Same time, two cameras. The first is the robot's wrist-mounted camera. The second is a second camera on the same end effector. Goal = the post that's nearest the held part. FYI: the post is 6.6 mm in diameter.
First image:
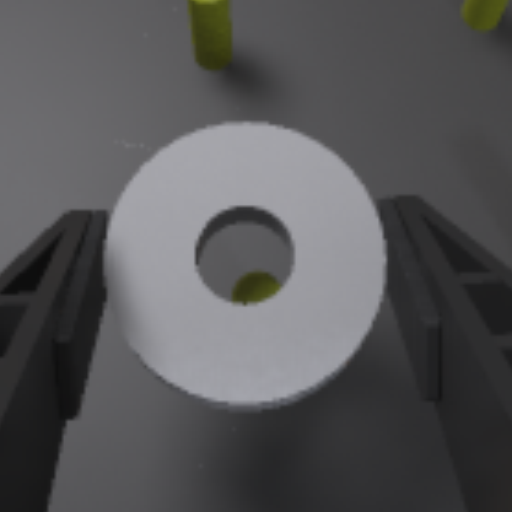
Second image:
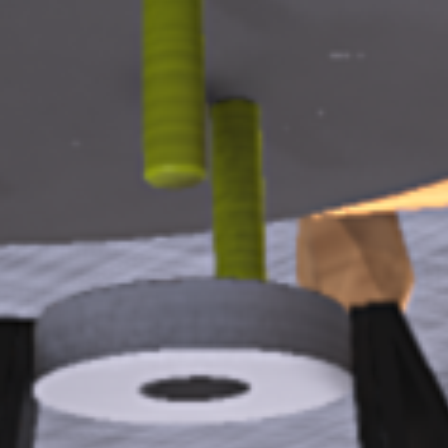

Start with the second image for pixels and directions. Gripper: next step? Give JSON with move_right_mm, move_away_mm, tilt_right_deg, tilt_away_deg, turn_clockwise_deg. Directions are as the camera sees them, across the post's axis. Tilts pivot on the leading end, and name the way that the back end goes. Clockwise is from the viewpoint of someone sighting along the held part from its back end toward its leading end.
{"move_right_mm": -1.4, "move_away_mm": 0.1, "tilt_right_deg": 0, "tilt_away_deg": 0, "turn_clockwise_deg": 0}
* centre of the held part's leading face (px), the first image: [245, 268]
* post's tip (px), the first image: [257, 295]
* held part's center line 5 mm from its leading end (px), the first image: [245, 258]
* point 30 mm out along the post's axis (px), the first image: [257, 231]
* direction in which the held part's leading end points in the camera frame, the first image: [0.00, 0.46, 0.89]
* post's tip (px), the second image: [175, 180]
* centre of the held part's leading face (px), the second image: [192, 321]
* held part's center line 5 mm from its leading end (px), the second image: [193, 372]
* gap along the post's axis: 14.5 mm
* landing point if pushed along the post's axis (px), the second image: [189, 179]
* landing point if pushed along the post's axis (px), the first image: [246, 296]
